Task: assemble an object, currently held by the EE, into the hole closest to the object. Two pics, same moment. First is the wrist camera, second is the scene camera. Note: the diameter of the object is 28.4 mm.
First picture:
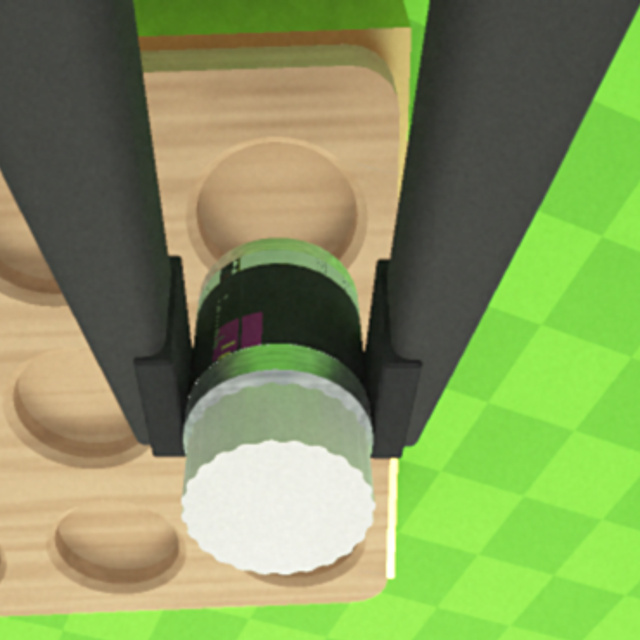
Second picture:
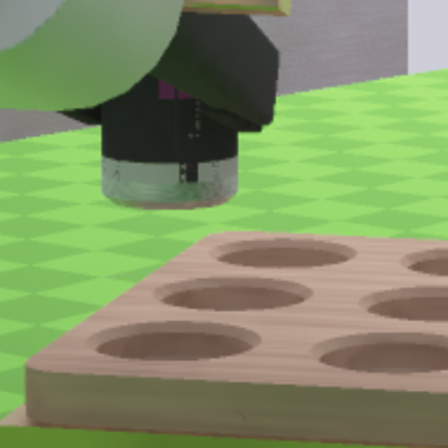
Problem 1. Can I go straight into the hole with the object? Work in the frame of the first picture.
Yes. It's lined up and straight, so guide it straight in.

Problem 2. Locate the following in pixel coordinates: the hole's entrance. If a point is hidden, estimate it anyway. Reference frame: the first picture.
[277, 222]

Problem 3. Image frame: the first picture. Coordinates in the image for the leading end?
[278, 300]

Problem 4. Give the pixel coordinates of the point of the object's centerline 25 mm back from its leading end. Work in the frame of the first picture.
[278, 389]

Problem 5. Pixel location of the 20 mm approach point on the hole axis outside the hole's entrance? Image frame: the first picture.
[276, 275]

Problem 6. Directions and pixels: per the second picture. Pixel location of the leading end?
[170, 200]

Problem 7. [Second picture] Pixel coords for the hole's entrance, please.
[174, 340]

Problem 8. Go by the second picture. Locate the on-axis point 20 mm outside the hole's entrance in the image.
[174, 248]

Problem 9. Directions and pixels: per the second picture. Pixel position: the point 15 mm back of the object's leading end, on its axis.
[170, 130]

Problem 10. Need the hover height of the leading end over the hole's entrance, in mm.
30.6

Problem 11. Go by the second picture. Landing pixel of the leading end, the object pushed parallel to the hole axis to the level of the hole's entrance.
[170, 341]

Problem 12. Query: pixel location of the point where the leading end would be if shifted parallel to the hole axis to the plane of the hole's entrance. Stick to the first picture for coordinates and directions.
[279, 216]

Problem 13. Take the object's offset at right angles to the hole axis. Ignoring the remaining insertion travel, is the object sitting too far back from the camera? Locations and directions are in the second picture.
No.

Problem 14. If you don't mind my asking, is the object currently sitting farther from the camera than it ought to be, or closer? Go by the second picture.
closer
